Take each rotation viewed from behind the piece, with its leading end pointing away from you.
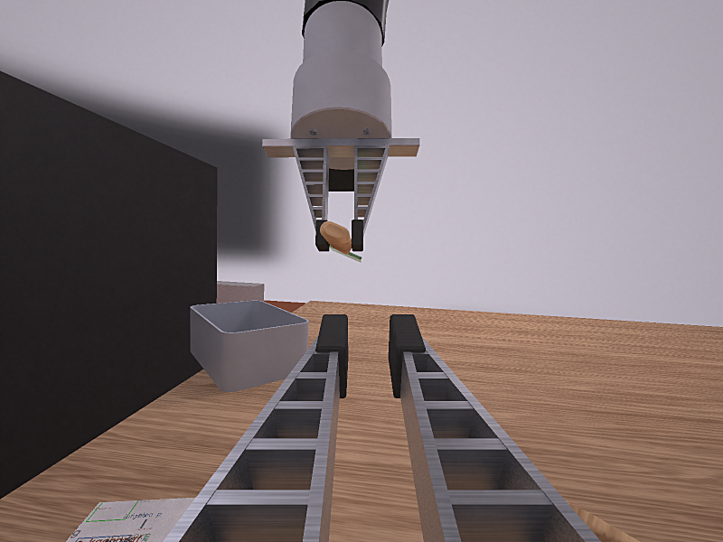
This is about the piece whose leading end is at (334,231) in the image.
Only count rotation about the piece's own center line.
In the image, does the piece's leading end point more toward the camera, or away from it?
Toward
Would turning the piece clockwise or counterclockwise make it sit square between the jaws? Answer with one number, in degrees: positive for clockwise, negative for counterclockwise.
23
